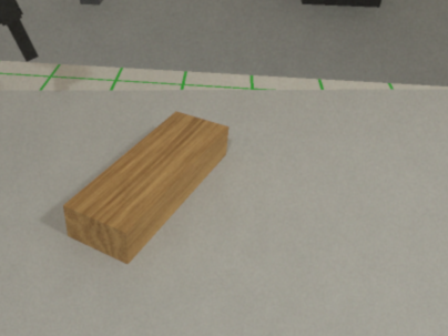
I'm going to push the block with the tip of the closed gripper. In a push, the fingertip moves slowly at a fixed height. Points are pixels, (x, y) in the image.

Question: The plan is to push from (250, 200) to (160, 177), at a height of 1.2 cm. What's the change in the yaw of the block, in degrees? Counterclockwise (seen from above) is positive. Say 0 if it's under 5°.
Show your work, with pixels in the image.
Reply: In the image, it goes mostly left.
The center of mass is at (155, 176).
The push's line passes through the center of mass.
Pushing left, through the center of mass, slides it with almost no turn.
Answer: 0
